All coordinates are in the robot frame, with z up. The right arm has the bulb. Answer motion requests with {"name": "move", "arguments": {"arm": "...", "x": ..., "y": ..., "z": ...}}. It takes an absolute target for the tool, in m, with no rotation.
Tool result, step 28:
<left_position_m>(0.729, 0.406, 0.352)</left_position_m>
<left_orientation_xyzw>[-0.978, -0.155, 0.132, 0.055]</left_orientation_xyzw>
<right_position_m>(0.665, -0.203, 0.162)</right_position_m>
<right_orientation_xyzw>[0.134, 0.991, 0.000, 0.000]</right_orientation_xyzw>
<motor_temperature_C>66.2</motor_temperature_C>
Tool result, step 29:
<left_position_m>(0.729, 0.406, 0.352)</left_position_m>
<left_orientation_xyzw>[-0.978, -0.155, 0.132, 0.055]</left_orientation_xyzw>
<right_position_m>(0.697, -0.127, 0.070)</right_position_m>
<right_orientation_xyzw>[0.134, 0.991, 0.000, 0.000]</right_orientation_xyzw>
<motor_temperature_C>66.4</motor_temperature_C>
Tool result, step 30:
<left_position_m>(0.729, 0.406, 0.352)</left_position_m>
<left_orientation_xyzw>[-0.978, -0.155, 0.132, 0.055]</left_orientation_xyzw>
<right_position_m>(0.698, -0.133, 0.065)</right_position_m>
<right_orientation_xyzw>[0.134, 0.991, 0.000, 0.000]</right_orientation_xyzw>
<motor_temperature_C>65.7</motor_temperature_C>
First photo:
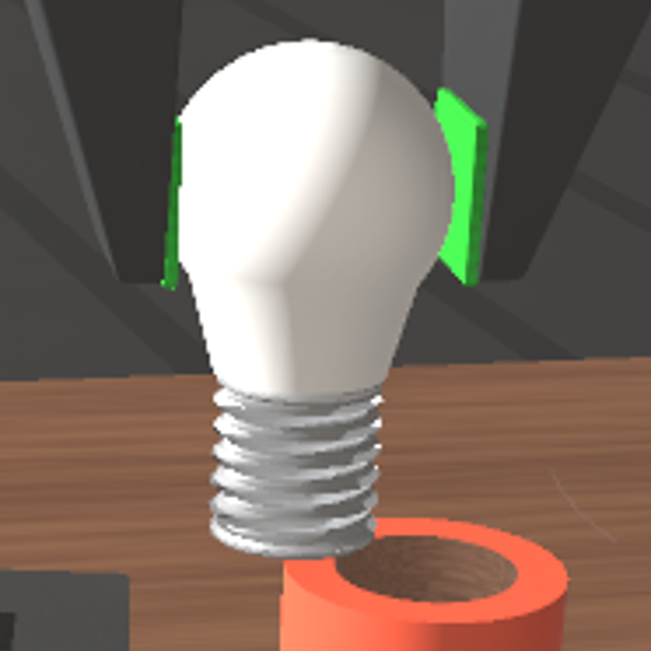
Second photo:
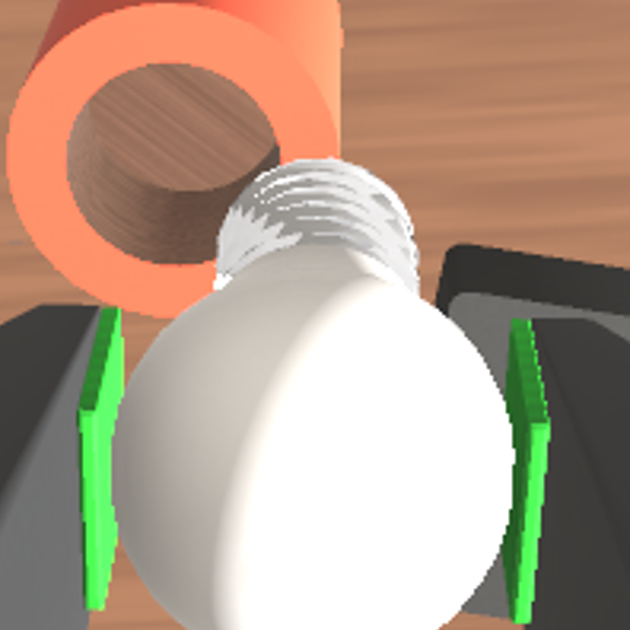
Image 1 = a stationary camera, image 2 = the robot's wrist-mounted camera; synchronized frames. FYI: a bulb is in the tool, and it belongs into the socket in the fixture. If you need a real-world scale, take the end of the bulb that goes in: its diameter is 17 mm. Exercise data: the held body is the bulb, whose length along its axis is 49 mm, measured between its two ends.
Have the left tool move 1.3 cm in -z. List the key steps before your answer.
Now at (0.729, 0.406, 0.352)
Move by (0.000, 0.000, -0.013)
x: 0.729 + 0.000 = 0.729
y: 0.406 + 0.000 = 0.406
z: 0.352 - 0.013 = 0.339
Answer: {"name": "move", "arguments": {"arm": "left", "x": 0.729, "y": 0.406, "z": 0.339}}
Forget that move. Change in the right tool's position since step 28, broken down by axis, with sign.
(0.033, 0.070, -0.097)
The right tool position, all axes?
(0.698, -0.133, 0.065)
